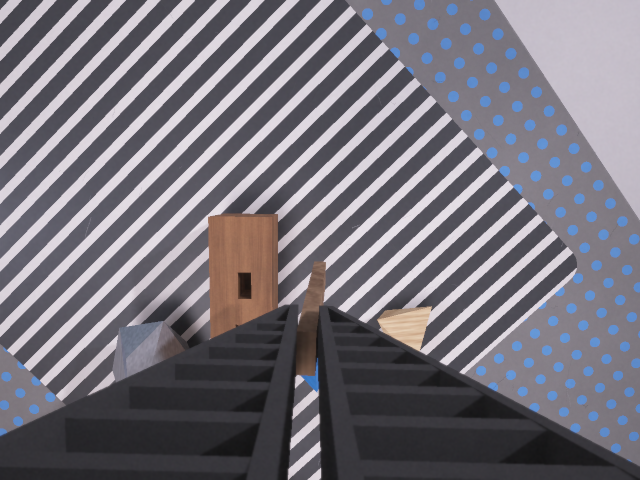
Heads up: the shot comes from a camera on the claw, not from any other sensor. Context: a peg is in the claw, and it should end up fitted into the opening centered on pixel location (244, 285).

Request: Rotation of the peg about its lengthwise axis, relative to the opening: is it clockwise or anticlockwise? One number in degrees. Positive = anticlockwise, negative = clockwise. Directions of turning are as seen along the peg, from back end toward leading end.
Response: -1
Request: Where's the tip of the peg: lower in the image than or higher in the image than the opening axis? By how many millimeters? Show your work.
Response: Leading end at [319, 275], opening at [244, 285]
Gap along the axis ≈ 26.9 mm
Pushed straight in, it lands at [318, 264]
Its miss has a component of 21.4 px toward the top of the picture
Scale that way ≈ 2.06 px/mm
Offset = 21.4 / 2.06 = 10.4 mm
Answer: higher, 10.4 mm
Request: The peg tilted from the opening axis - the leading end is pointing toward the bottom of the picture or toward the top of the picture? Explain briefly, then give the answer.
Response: Leading end at [319, 275]
50 mm back along its center line: [311, 322]
If it were straight, that would be at [323, 308]
The difference has a component of 14.7 px toward the bottom of the picture
At about 3.37 px/mm, that's 14.7 / 3.37 = 4.4 mm
Its back end leans asin(4.4 / 50) = 5° that way, so its leading end points toward the top of the picture
Answer: up
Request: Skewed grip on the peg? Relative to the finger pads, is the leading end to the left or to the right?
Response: right
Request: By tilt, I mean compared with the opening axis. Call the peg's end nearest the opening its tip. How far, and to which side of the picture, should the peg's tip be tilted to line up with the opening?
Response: 4° to the left
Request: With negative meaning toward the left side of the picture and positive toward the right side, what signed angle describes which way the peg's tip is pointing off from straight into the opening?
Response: +4°
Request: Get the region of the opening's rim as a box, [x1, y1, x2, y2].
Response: [237, 272, 251, 299]
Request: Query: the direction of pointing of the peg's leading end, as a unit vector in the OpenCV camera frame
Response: [0.07, -0.19, 0.98]
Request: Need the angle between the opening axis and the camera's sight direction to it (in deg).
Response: 15 deg
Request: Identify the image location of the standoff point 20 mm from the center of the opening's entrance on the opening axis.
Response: [237, 295]
